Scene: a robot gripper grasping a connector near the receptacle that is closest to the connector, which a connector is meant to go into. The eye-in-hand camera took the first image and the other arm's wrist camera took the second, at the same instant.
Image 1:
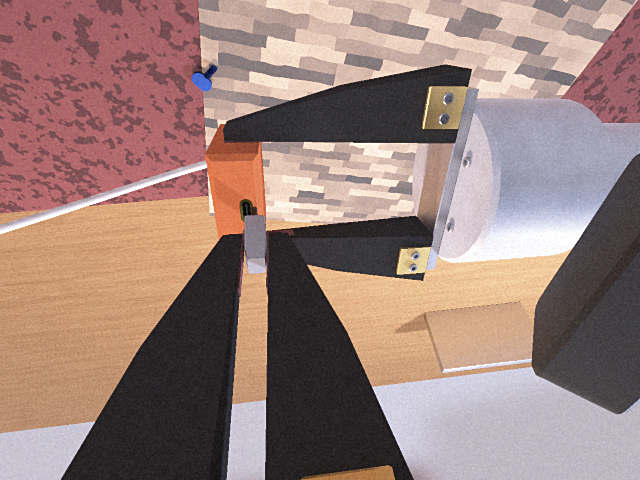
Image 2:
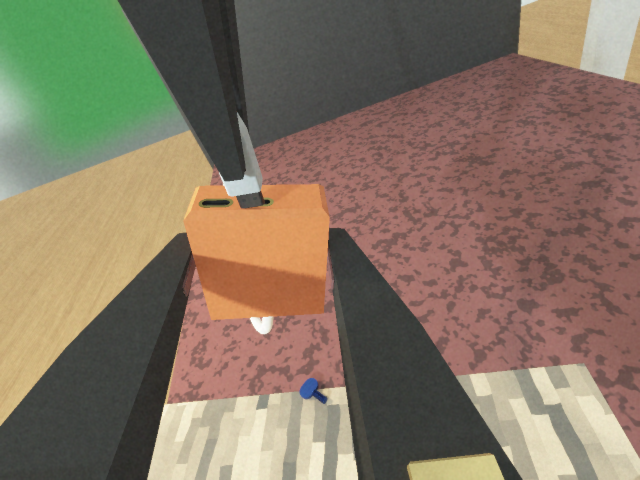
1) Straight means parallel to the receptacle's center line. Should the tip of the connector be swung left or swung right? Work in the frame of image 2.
It should be swung left.

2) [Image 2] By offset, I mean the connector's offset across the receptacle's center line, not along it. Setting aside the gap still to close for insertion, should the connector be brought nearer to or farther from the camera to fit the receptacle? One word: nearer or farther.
farther

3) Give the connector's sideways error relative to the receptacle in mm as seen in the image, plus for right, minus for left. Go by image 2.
-1.4 mm
